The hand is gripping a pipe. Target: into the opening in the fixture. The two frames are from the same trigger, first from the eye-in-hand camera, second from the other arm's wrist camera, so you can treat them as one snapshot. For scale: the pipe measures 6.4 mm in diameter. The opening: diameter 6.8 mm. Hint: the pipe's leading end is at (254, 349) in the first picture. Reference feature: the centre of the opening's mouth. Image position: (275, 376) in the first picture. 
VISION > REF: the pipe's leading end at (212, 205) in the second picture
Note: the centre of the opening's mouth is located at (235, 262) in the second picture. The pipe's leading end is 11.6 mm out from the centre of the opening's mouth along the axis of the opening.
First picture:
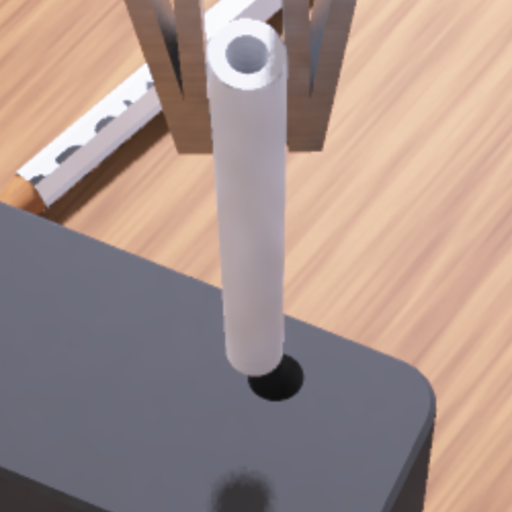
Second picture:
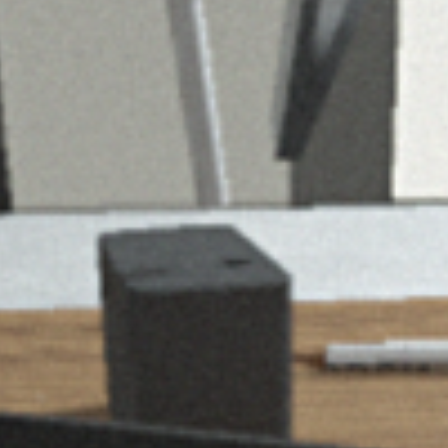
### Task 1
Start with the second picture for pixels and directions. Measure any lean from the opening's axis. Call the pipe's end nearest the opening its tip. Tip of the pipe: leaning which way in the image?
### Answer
Right
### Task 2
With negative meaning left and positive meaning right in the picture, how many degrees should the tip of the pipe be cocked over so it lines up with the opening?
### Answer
-7°
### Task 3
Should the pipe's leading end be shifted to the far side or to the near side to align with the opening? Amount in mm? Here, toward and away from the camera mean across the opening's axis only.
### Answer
Far side, 1 mm
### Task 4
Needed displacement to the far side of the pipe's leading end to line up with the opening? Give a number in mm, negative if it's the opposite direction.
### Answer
1
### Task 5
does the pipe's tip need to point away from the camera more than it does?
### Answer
no
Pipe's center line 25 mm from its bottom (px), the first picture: (251, 238)
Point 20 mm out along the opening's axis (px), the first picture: (271, 273)
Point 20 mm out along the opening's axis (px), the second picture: (233, 159)
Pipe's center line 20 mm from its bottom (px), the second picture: (197, 100)
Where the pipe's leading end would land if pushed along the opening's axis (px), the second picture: (214, 263)
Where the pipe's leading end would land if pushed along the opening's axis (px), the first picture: (257, 405)
